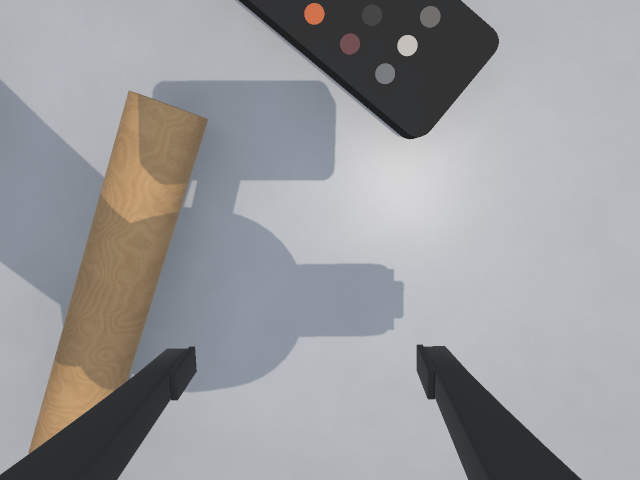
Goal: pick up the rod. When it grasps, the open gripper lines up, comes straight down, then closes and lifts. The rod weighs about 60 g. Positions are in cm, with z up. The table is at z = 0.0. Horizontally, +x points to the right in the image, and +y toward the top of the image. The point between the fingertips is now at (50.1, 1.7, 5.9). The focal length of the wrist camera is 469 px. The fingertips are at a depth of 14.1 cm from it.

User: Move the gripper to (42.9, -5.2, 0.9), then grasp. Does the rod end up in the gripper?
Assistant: No.

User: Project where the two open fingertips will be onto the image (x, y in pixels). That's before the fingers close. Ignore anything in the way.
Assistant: (72, 459) and (222, 459)

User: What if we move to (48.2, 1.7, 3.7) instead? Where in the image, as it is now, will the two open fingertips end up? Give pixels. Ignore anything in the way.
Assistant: (161, 331) and (349, 329)
